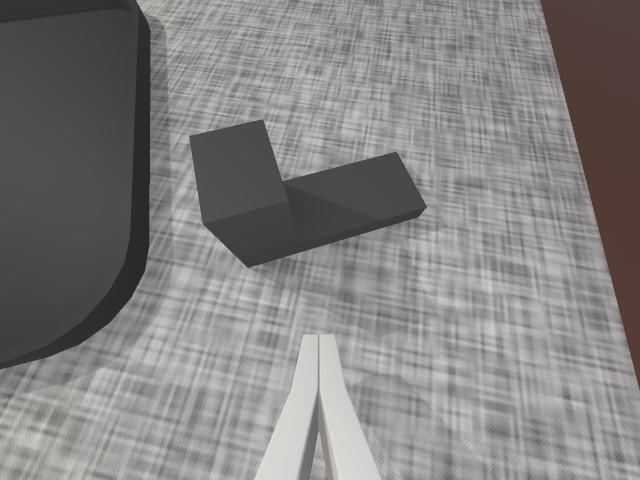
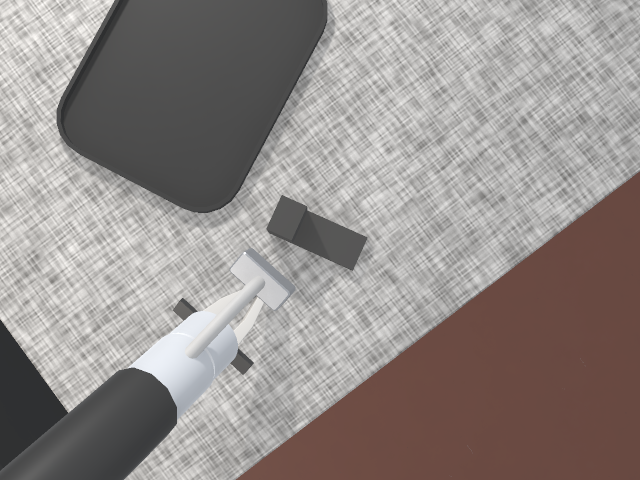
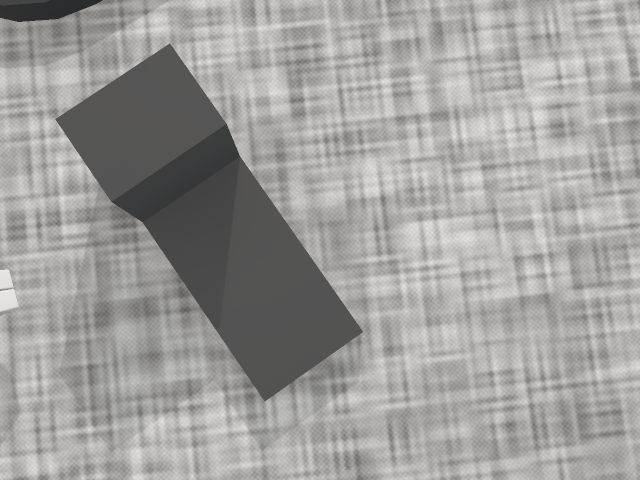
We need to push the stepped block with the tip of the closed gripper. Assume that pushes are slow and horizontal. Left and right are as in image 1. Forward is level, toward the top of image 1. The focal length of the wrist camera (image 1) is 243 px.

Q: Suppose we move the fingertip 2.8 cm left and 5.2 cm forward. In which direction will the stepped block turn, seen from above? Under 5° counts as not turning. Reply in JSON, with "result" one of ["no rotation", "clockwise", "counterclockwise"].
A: {"result": "clockwise"}
